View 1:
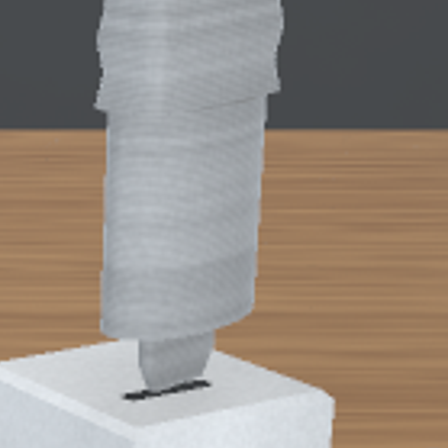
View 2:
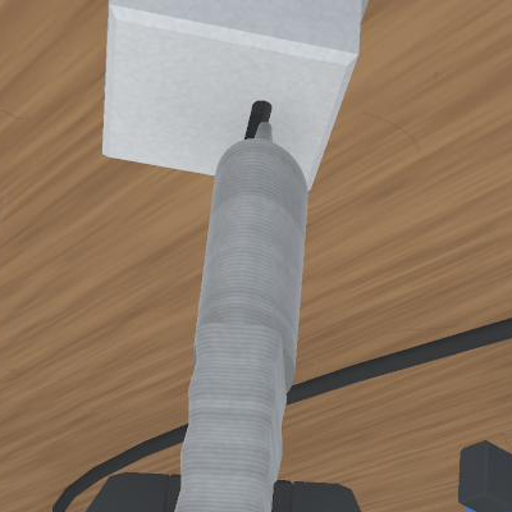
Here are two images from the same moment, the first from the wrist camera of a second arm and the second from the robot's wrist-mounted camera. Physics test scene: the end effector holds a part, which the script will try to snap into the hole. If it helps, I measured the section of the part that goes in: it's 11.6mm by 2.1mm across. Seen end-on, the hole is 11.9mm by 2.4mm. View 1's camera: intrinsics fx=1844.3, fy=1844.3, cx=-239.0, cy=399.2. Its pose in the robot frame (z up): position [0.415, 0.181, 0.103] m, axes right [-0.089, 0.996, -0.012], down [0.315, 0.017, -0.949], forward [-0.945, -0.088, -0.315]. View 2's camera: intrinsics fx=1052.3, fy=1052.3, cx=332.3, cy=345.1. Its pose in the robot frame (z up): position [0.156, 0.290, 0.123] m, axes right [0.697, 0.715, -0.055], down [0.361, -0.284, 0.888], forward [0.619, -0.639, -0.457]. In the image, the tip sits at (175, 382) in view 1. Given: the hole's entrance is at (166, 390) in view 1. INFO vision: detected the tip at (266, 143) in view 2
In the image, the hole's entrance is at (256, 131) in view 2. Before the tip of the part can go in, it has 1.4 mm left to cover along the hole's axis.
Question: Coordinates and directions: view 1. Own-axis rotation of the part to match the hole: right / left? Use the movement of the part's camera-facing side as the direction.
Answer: left

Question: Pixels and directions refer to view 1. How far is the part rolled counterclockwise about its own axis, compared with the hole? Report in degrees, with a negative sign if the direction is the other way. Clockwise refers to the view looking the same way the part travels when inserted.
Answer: +12.1

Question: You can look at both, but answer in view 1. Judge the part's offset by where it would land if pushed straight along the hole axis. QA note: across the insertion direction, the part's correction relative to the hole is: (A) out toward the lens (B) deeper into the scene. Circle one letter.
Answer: B

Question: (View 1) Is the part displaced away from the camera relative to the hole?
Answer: No

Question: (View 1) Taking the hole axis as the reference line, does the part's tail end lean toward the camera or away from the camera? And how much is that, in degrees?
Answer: toward, 1.0°

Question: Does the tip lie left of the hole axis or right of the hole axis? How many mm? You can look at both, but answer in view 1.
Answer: right, 0.8 mm

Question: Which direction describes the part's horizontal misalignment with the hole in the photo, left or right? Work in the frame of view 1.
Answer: Right
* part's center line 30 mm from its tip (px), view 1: (188, 106)
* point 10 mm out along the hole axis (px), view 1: (172, 301)
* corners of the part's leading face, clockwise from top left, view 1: (145, 389), (193, 372), (204, 375), (156, 392)
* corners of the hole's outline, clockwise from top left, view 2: (253, 99), (273, 103), (258, 160), (239, 157)
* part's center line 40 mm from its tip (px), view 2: (236, 446)
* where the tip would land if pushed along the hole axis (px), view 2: (267, 134)
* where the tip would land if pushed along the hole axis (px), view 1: (174, 394)
